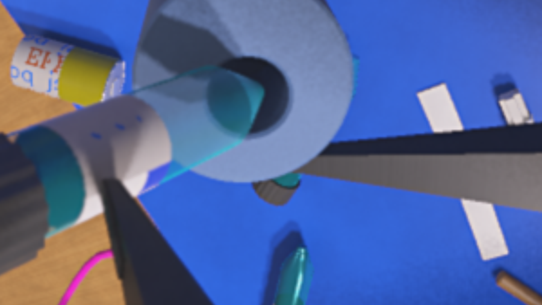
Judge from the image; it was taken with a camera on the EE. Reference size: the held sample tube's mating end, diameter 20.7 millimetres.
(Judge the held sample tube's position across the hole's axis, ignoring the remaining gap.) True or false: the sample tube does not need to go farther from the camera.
False

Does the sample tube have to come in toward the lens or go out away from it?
out

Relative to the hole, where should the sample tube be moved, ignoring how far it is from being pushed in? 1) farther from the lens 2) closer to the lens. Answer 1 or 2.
1

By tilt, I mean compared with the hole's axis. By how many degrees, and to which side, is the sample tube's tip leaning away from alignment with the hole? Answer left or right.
33.1 degrees, right

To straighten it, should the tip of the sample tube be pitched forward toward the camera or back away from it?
The tip should be pitched forward toward the camera.

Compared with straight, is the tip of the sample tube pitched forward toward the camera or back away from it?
The tip is pitched back away from the camera.

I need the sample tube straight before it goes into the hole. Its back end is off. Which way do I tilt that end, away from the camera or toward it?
Away from the camera.

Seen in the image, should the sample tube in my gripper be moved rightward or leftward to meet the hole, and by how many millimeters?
Leftward, 2.1 mm

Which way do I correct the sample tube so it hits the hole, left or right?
left
